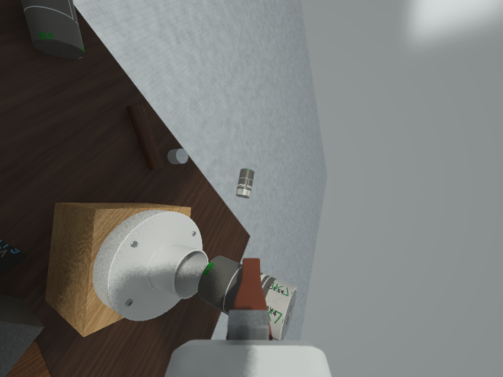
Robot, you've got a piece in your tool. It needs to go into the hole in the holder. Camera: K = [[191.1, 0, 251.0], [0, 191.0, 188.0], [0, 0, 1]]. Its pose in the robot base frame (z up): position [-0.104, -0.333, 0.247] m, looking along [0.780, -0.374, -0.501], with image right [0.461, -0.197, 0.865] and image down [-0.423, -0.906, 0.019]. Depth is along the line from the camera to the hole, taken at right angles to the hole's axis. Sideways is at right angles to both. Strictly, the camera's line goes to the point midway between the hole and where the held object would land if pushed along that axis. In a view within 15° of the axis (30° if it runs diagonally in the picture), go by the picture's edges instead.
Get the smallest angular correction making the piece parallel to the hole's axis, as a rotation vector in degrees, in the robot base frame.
[-10, 1, 0]
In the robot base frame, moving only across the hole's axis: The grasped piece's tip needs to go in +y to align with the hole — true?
Yes
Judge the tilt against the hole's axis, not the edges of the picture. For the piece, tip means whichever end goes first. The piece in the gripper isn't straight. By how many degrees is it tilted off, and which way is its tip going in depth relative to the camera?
8°, tip toward the camera
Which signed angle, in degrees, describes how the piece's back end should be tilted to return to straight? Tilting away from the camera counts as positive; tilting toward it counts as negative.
-8°
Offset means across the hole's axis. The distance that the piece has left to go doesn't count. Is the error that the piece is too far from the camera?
Yes
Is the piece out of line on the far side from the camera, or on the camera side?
On the far side from the camera, 6.5 mm.
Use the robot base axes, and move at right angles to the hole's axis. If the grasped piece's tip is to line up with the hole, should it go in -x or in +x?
-x
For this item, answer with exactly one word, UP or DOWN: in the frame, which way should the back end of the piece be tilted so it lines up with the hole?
UP
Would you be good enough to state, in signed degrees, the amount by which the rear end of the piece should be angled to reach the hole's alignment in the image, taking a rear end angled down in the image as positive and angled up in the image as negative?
-6°
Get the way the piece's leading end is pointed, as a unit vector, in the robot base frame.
[0.02, 0.17, -0.98]
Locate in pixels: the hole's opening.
(192, 273)
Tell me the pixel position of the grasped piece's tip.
(212, 276)
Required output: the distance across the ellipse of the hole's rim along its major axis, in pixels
49 px
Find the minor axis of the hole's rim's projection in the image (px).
29 px
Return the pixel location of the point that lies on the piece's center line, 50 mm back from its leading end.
(273, 306)
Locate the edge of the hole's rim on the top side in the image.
(201, 251)
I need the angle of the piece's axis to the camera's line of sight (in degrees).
61°
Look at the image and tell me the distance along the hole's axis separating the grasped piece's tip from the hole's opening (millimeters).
14.6 mm
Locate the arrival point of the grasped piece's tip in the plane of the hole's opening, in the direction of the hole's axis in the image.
(198, 272)
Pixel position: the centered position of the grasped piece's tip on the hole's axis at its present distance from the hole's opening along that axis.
(206, 277)
